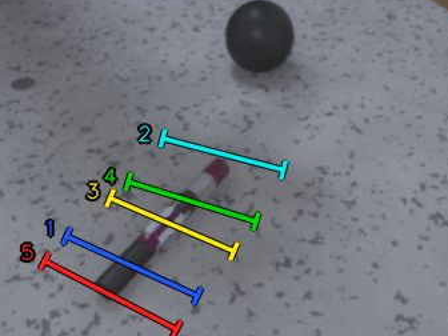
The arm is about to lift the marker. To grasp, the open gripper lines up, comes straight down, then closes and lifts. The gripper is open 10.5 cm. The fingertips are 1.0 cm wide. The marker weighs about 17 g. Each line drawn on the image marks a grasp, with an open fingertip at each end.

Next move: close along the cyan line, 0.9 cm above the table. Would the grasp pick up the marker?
No
